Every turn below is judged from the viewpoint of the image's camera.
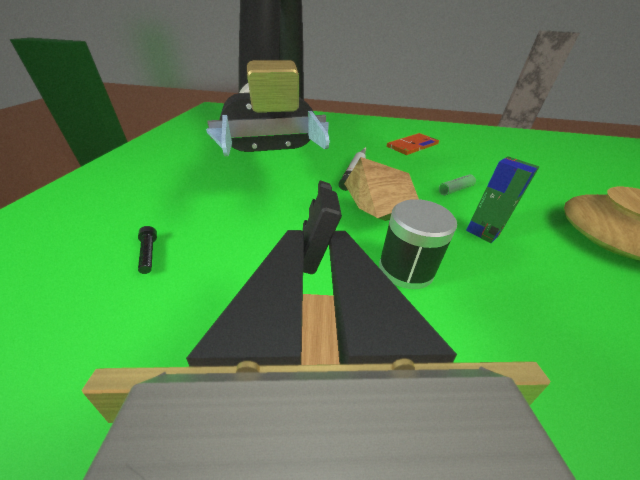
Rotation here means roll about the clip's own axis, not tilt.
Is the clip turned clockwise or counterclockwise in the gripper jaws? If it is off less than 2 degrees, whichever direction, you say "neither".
Clockwise
